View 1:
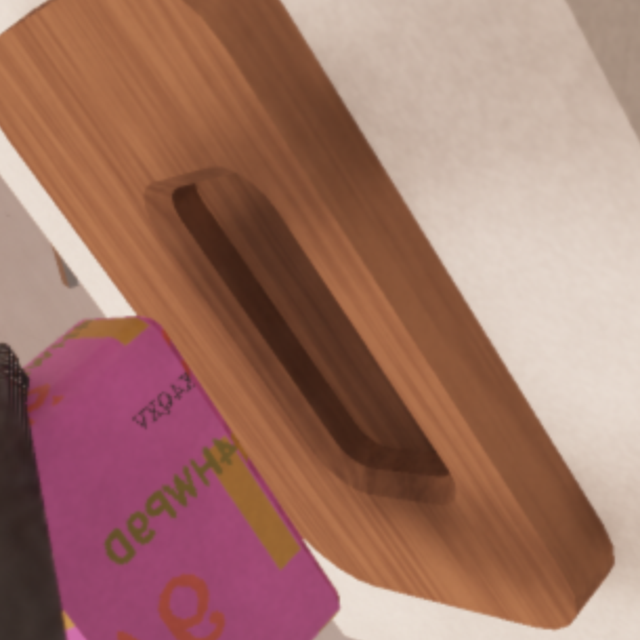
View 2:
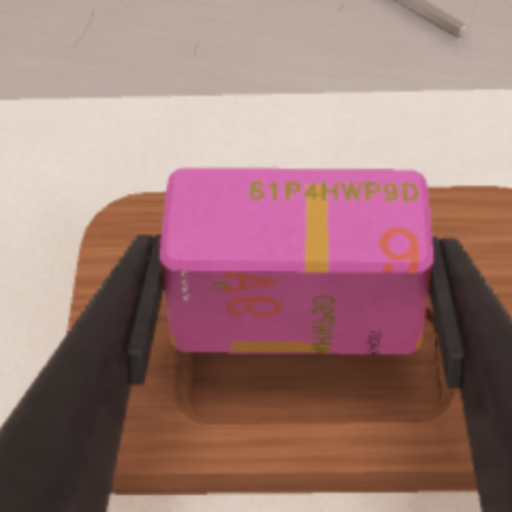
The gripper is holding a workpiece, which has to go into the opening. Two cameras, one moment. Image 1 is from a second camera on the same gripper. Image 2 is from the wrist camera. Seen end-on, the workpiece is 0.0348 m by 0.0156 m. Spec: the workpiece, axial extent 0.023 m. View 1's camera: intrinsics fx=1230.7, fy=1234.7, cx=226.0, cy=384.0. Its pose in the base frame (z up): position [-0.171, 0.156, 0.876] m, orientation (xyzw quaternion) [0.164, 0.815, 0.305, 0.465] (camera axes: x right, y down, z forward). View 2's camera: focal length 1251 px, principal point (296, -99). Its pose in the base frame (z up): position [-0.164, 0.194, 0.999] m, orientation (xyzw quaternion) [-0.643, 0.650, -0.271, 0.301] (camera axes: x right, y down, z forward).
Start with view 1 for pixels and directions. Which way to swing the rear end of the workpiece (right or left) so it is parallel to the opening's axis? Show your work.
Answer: Leading end at (215, 460)
10 mm back along its center line: (140, 530)
If it were straight, that would be at (143, 534)
The difference has a component of 4.7 px left
At about 10.95 px/mm, that's 4.7 / 10.95 = 0.4 mm
Its rear end leans asin(0.4 / 10) = 2° that way, so its leading end points right
So: right

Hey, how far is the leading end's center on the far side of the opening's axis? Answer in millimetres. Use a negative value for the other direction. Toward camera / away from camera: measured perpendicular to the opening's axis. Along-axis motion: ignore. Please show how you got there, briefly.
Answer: View 1: leading end at (215, 460), opening at (298, 346)
View 2: leading end at (296, 304), opening at (313, 350)
Let g be the gap along the axis, d the offset away from view 1's camera, and s the offset to the right in view 1
s ≈ 2.1 mm
In view 1 it looks 13.1 mm out along the axis: 0.9 g + 0.44 d = 13.1
In view 2 it looks 6.3 mm out along the axis: 0.47 g + 0.83 d - 0.3 s = 6.3
Solving: g = 14.5 mm, d = 0.1 mm
So: +0.1

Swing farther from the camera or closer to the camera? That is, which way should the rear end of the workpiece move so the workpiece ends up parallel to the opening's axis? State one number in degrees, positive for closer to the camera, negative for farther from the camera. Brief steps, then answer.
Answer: Leading end at (215, 460)
10 mm back along its center line: (140, 530)
If it were straight, that would be at (143, 534)
The difference has a component of 0.6 px closer to the camera
At about 2.83 px/mm, that's 0.6 / 2.83 = 0.2 mm
Its rear end leans asin(0.2 / 10) = 1° that way, so its leading end points farther from the camera
So: -1

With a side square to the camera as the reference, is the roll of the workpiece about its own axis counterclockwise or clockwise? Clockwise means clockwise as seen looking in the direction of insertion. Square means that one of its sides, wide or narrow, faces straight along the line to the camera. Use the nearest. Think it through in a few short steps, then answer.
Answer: Across its leading end, its midline runs from (120, 319) to (302, 589)
Square to the camera, that would run from (98, 333) to (335, 589)
So it's rolled about 23° clockwise
So: clockwise
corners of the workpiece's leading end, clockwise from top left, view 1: (88, 321), (156, 317), (344, 601), (265, 578)
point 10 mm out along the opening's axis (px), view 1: (231, 413)
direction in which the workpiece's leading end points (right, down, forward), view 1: [0.68, -0.61, 0.40]
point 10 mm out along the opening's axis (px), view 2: (311, 316)
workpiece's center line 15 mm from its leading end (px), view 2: (296, 246)
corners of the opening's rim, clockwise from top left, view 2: (193, 297), (433, 293), (443, 408), (185, 411)
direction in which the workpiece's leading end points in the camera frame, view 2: [0.00, 0.74, 0.67]
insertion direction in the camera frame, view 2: [0.04, 0.74, 0.67]
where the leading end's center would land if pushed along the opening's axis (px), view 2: (300, 354)
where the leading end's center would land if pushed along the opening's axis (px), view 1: (312, 362)

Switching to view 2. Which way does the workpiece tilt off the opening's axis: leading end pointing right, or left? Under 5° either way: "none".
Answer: none

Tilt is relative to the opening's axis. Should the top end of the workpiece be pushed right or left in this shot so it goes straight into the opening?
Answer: Left.
